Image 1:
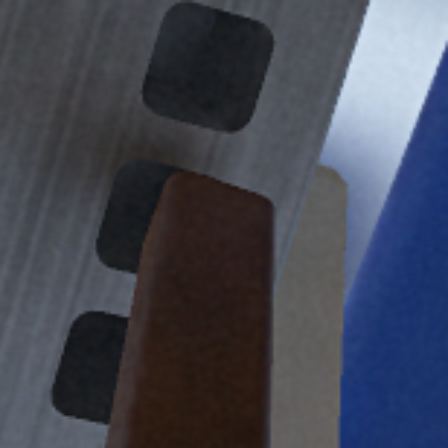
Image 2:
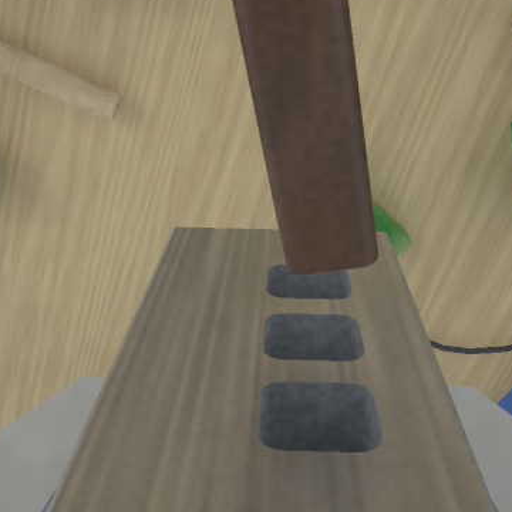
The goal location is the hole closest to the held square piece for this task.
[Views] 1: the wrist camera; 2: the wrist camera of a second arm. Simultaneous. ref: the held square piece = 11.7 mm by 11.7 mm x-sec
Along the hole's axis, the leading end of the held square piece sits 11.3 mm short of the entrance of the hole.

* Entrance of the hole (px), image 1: (161, 222)
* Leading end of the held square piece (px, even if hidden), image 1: (208, 229)
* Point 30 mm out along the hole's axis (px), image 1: (220, 314)
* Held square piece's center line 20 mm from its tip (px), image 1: (197, 331)
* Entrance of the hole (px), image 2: (312, 335)
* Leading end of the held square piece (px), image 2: (330, 246)
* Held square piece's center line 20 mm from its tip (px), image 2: (308, 106)
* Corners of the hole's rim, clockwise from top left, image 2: (264, 312), (357, 315), (366, 361), (261, 359)
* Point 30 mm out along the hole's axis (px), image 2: (321, 106)
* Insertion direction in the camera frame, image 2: [-0.02, 0.95, 0.30]
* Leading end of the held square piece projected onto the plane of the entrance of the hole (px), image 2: (327, 325)
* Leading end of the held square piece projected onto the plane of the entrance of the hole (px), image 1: (186, 200)
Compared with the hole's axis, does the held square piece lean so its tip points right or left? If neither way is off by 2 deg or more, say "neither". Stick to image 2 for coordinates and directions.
Right
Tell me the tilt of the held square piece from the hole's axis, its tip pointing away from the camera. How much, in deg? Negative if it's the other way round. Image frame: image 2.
15
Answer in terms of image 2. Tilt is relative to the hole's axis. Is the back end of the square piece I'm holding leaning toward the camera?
Yes.
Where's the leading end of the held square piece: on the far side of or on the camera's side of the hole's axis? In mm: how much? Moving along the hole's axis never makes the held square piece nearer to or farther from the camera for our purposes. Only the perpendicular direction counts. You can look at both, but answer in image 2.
3.2 mm to the far side
